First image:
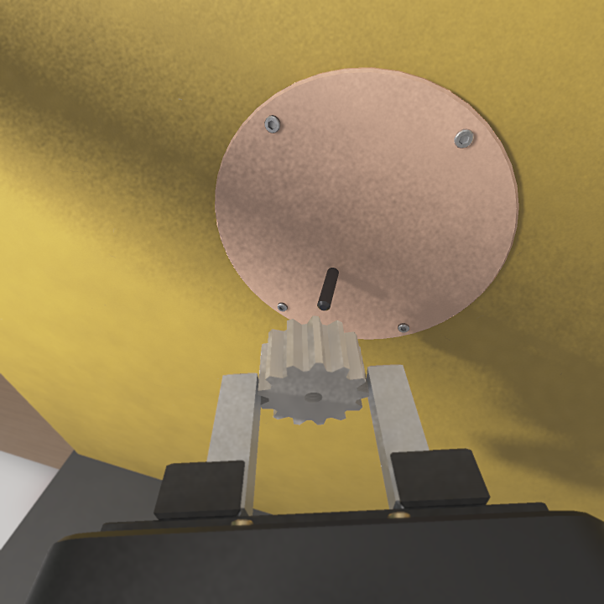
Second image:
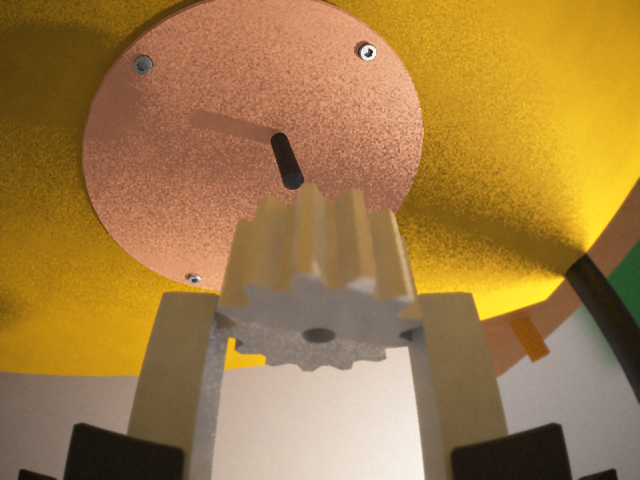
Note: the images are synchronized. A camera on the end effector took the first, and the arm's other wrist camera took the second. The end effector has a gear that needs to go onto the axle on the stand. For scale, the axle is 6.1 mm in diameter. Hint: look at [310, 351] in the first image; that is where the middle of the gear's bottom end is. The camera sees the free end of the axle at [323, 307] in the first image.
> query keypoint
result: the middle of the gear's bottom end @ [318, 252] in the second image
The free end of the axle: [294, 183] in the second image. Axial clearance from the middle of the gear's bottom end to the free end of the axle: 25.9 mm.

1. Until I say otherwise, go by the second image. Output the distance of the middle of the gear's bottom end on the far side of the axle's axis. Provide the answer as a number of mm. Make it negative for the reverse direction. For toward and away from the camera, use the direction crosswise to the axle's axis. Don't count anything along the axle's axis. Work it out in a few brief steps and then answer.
The second image: leading end at [318, 252], axle at [294, 183]
The first image: leading end at [310, 351], axle at [323, 307]
Let g be the gap along the axis, d the offset away from the second image's camera, and s the offset to the right in the second image
s ≈ -0.2 mm
In the second image it looks 16.3 mm out along the axis: 0.6 g + 0.8 d = 16.3
In the first image it looks 17.7 mm out along the axis: 0.71 g - 0.64 d + 0.31 s = 17.7
Solving: g = 25.9 mm, d = 1.0 mm
=> 1.0
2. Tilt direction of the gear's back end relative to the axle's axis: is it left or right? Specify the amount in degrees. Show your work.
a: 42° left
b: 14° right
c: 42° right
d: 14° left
Leading end at [318, 252]
20 mm back along its center line: [318, 332]
If it were straight, that would be at [345, 328]
The difference has a component of 26.8 px left
At about 5.31 px/mm, that's 26.8 / 5.31 = 5.0 mm
Its back end leans asin(5.0 / 20) = 14° that way, so its leading end points right
=> d
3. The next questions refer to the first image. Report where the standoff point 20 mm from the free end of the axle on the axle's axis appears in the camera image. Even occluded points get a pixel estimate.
[313, 341]
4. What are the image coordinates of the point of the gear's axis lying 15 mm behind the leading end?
[312, 383]
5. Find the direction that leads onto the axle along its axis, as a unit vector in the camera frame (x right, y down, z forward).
[0.23, -0.67, 0.71]
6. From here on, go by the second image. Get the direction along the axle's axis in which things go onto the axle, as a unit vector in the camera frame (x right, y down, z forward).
[-0.26, -0.69, 0.67]
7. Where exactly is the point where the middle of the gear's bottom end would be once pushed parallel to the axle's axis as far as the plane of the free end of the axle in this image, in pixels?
[294, 186]
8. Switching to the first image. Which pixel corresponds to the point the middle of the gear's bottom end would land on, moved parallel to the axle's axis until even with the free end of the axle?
[323, 306]
